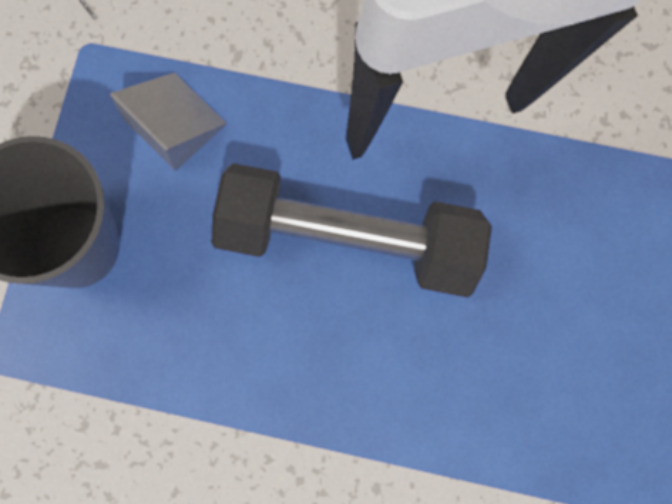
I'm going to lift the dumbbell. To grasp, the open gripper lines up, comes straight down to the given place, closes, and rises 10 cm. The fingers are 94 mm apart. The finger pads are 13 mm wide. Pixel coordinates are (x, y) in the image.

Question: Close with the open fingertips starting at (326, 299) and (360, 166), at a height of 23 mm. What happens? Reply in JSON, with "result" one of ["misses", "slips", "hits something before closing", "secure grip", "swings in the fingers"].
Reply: {"result": "secure grip"}
